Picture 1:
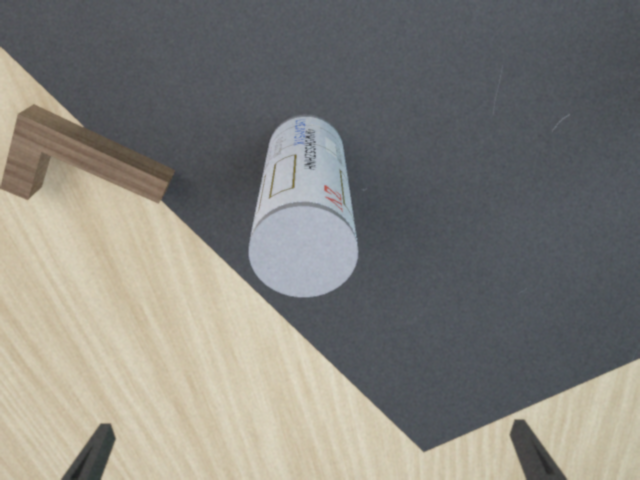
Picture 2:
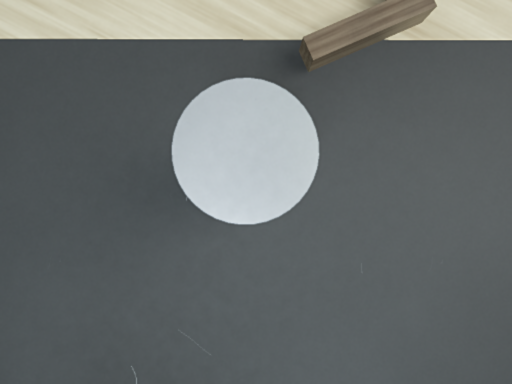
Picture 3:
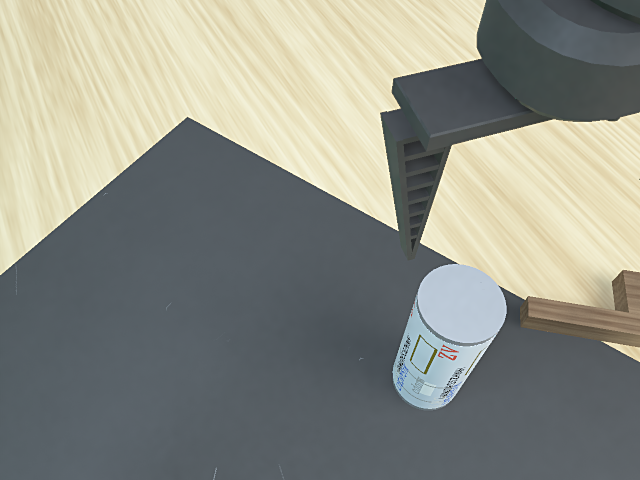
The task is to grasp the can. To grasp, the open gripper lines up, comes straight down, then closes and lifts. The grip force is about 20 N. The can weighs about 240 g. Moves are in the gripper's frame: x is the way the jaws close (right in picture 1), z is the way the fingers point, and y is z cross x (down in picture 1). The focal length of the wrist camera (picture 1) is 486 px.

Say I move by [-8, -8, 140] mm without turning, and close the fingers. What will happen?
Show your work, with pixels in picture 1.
Open fingertips: [189, 181] and [403, 180]
Their height above the table: 107 mm
Way in: clear.
The fingers overlap it by 27 mm from their tips.
They only catch its edge, so the first finger pushes it aside.
Answer: A finger catches its edge, and pushes it aside.

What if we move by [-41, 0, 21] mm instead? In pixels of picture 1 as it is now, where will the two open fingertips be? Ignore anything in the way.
[1, 372] and [355, 369]
